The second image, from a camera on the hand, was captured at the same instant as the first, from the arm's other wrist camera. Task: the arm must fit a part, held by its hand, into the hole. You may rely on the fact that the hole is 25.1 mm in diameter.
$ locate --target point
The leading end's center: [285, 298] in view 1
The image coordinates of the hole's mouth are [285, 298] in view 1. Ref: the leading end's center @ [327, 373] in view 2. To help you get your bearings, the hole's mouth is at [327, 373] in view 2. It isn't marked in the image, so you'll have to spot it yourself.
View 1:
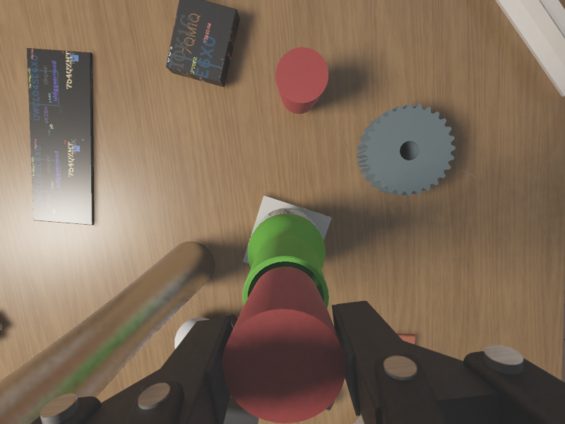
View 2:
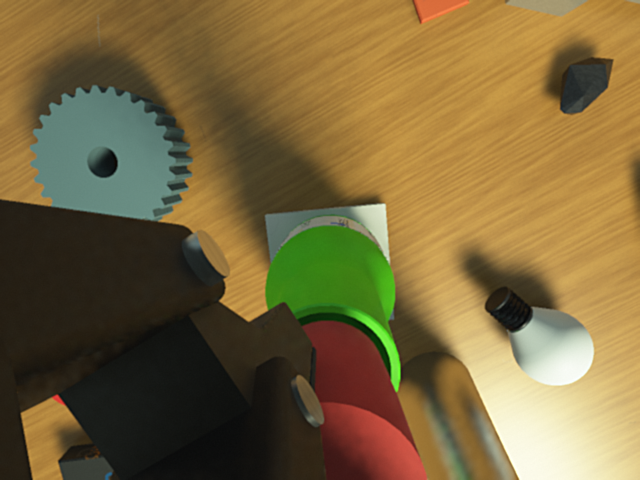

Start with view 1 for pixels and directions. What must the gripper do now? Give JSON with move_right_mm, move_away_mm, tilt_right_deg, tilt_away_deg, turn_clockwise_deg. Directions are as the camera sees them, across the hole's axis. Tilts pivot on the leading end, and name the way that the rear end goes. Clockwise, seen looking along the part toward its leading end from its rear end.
{"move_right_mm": 0.0, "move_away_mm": 0.0, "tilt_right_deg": 0, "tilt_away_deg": 0, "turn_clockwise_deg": 0}
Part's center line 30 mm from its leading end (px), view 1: [283, 356]
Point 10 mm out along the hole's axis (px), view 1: [285, 313]
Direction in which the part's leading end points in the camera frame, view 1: [0.03, -0.13, 0.99]
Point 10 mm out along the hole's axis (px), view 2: [326, 399]
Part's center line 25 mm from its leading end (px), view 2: [325, 454]
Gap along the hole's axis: 0.2 mm
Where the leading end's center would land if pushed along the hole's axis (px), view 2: [327, 373]
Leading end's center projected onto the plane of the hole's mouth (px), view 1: [285, 298]
